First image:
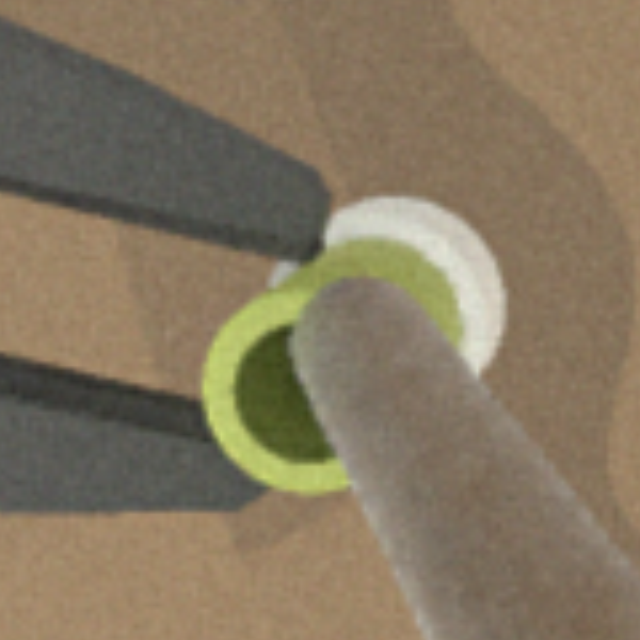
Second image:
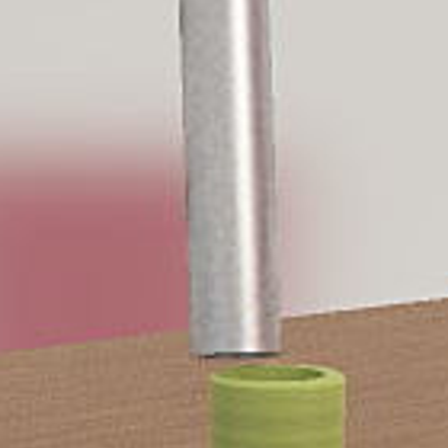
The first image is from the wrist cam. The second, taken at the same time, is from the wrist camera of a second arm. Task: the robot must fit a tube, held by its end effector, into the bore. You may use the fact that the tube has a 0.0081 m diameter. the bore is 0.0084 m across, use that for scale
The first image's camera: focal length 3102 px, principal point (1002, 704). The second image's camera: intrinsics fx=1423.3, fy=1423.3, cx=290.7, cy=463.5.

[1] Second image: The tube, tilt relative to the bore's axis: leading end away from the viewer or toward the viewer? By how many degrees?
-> Toward, 13°
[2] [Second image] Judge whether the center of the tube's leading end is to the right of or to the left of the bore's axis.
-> Left
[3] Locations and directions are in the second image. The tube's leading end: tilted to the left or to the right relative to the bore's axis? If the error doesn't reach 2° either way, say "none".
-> Right
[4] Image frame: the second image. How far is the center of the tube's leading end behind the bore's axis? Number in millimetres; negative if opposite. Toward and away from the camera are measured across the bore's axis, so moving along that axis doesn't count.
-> 2.9
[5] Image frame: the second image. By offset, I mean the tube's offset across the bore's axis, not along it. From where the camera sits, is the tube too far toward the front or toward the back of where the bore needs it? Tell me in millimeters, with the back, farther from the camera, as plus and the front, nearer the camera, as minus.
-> +2.9 mm
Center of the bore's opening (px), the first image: (305, 393)
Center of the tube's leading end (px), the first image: (363, 346)
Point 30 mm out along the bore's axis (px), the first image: (204, 492)
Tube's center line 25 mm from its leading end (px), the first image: (411, 421)
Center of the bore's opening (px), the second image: (277, 373)
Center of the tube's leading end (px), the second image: (236, 355)
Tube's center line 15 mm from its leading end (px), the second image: (230, 189)
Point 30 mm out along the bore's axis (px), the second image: (281, 17)
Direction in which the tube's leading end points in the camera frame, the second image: [0.04, 1.00, -0.01]
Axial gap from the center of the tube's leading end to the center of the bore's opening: 1.1 mm
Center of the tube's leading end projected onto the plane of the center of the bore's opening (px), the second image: (236, 368)
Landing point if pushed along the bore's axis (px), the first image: (365, 343)
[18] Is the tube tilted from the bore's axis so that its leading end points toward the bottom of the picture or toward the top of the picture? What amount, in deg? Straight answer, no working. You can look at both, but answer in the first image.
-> Up, 1°
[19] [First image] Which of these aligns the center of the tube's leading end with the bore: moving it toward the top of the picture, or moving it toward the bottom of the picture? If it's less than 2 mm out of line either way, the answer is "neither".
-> Down
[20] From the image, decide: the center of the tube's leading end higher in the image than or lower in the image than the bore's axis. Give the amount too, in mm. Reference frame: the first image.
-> Higher, 2.9 mm
